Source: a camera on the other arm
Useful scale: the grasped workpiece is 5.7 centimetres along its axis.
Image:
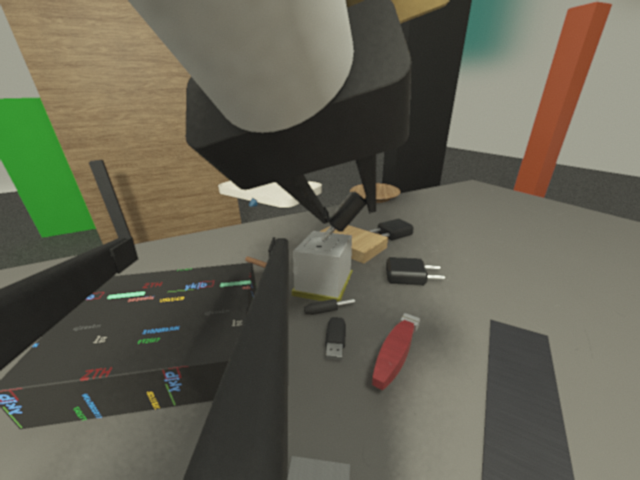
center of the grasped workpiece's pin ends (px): [323, 239]
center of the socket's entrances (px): [321, 243]
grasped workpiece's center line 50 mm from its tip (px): [355, 200]
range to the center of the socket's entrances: 28.6 cm
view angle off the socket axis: 68 degrees
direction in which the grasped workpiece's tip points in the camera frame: [-0.63, 0.75, 0.21]
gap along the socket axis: 2.8 mm
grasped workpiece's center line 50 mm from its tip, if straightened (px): [323, 190]
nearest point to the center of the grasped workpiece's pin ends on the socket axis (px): [321, 240]
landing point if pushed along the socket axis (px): [323, 241]
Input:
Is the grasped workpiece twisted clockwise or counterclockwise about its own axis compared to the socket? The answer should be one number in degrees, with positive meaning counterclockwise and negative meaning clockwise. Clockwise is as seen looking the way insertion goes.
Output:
12
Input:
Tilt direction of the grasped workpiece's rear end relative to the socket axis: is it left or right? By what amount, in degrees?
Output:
right, 39 degrees
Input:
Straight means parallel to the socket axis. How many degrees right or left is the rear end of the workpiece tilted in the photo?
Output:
39° right.
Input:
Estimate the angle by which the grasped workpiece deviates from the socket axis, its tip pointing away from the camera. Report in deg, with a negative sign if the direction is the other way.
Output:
-8
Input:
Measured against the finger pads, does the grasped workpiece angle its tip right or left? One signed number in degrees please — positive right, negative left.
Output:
-53
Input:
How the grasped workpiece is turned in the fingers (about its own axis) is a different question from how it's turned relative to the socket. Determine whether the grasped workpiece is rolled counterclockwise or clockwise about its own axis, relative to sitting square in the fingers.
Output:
counterclockwise
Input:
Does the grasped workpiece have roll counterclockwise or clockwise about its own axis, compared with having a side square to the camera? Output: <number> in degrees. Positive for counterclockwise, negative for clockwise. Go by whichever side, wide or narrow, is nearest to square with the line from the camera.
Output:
6
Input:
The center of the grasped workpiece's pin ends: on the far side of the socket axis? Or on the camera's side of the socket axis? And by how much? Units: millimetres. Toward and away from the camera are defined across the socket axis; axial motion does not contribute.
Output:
Hard to tell from this view: somewhere between 5.0 mm to the camera's side and 7.0 mm to the far side. A closer look or another angle would help.
